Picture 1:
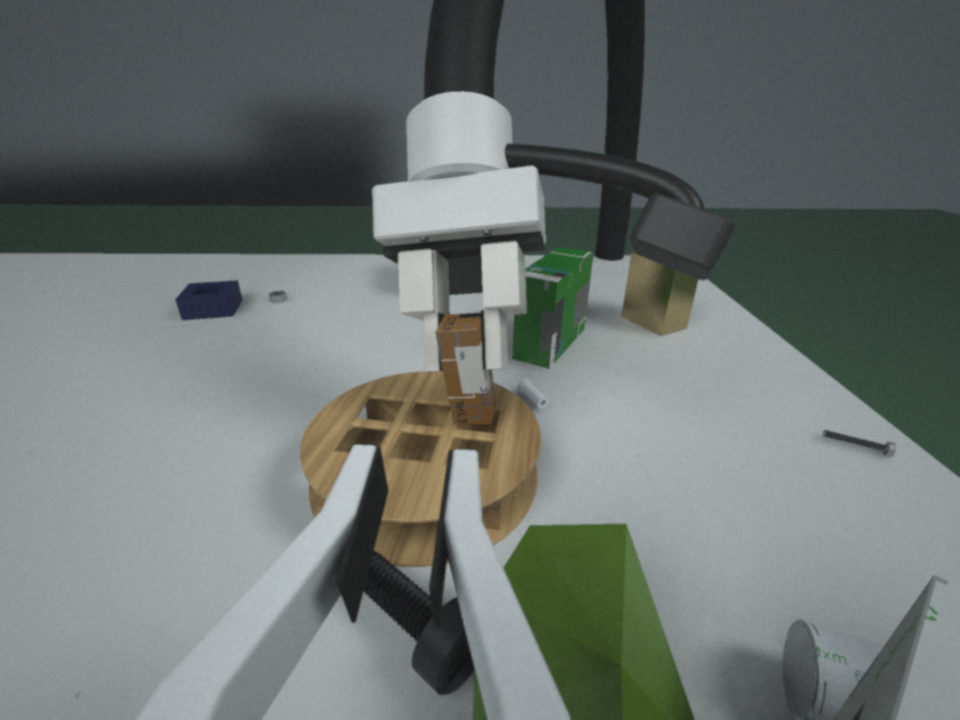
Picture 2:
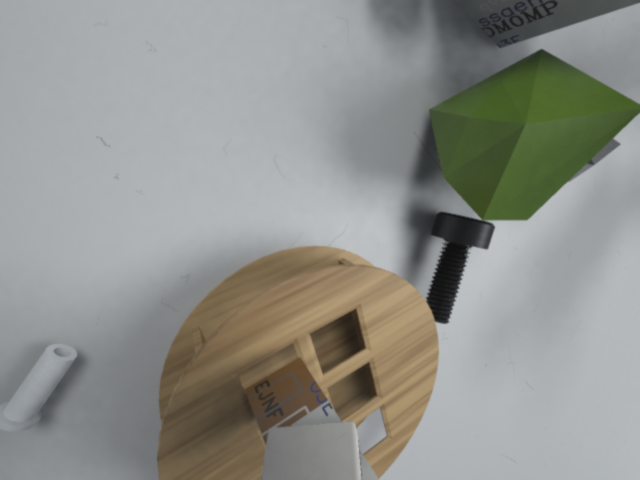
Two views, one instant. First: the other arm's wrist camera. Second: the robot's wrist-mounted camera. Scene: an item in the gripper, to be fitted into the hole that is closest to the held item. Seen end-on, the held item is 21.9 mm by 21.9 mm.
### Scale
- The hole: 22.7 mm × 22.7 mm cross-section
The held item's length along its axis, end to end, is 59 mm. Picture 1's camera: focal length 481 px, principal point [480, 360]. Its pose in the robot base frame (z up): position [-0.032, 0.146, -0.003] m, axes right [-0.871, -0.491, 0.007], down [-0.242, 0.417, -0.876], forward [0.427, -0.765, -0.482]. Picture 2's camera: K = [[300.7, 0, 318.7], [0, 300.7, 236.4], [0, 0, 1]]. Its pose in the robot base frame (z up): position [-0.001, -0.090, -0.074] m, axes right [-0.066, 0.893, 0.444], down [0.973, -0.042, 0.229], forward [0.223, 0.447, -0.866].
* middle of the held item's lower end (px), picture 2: [280, 390]
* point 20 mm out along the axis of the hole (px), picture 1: [479, 389]

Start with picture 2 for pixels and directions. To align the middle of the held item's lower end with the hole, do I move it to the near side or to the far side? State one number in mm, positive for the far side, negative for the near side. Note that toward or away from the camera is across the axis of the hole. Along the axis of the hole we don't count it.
-1.9

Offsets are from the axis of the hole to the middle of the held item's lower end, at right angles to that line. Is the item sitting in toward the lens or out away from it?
out
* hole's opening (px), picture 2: [275, 381]
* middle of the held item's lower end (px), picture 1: [475, 413]
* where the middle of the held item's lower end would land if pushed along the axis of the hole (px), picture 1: [475, 418]

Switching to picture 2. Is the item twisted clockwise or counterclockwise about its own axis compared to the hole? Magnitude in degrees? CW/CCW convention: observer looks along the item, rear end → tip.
0°
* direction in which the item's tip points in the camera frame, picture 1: [0.14, 0.87, 0.46]
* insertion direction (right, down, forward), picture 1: [-0.01, 0.88, 0.48]
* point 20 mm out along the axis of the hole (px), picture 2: [294, 420]
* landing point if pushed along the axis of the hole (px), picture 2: [277, 384]

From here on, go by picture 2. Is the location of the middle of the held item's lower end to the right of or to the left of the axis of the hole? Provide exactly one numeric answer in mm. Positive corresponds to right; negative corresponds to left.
0.1

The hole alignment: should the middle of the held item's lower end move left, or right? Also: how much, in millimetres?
0.1 mm left
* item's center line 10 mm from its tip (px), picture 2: [291, 412]
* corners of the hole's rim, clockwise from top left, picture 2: [237, 375], [293, 344], [308, 386], [257, 418]

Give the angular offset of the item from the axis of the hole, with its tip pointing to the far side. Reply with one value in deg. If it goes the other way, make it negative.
-8

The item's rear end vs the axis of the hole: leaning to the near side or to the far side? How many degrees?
8° to the far side
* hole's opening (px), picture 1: [478, 418]
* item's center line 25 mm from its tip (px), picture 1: [469, 376]
